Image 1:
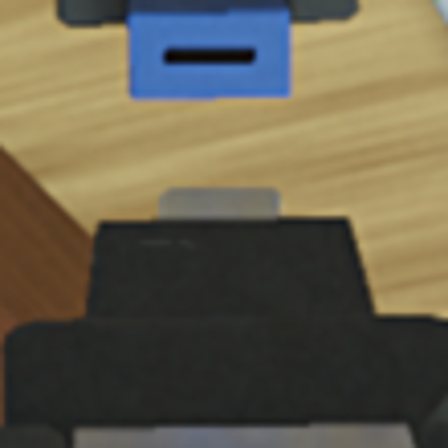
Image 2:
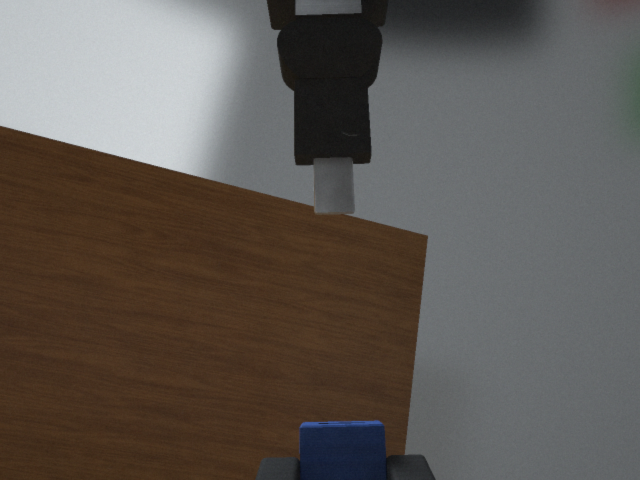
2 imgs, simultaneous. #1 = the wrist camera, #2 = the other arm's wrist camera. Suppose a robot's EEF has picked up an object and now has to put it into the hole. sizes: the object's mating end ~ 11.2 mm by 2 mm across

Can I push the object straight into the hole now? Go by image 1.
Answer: Yes. It's lined up and straight, so push it straight in.
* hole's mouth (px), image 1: (209, 55)
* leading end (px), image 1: (219, 197)
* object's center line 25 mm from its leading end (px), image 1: (227, 297)
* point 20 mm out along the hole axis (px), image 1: (212, 100)
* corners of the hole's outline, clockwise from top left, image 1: (161, 47), (256, 45), (257, 64), (162, 66)
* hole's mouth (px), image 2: (341, 423)
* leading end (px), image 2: (334, 213)
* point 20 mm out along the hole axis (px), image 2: (338, 338)
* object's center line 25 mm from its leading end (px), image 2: (331, 132)
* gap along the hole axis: 53.7 mm
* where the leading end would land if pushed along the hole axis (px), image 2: (341, 423)
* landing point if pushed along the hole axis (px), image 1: (209, 55)
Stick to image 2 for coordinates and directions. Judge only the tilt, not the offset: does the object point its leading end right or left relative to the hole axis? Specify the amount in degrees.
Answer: 0°
